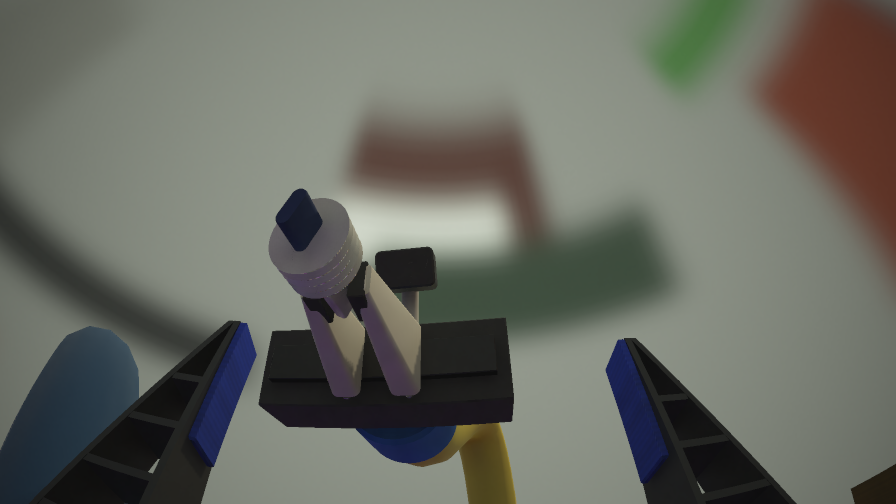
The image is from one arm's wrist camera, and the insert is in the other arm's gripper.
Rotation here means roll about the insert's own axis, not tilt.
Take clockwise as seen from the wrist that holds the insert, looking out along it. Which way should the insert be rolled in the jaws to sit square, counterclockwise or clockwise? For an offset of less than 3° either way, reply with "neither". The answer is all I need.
clockwise
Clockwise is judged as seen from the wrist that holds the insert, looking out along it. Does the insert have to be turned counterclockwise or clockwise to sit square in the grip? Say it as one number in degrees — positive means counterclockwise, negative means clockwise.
-26
